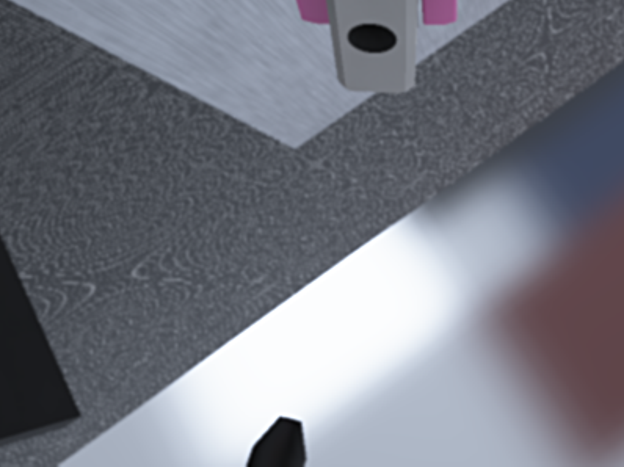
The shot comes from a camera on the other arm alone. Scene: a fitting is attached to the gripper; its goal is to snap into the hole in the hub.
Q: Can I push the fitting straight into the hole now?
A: No. Swing the fitting's back end 12 degrees to the right, pivoting on its tip. Move the fitting 7.4 mm to the right and 24.5 mm toward the viewer. Then push it straight in.
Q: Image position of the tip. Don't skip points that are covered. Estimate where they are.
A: (290, 419)
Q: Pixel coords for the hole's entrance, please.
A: (372, 38)
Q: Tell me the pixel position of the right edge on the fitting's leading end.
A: (302, 422)
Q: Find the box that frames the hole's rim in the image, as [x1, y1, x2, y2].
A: [347, 23, 396, 53]
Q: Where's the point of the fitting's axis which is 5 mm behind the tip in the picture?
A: (280, 449)
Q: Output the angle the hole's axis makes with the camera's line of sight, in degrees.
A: 53 degrees
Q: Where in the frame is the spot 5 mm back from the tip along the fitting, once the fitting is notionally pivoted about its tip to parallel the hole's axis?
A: (286, 450)
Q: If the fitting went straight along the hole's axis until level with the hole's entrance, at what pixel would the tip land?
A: (331, 96)
